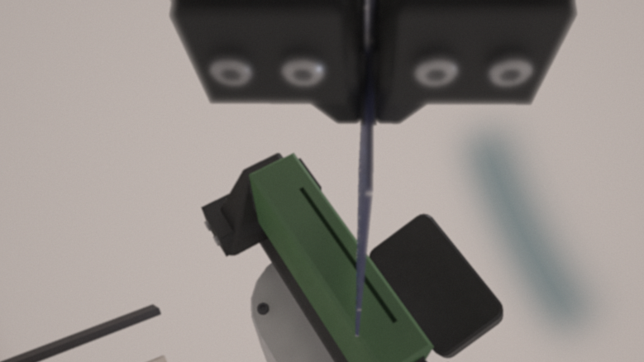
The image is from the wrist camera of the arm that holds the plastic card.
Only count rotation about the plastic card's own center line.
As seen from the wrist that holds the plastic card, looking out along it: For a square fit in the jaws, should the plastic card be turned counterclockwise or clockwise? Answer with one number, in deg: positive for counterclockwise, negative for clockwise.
0
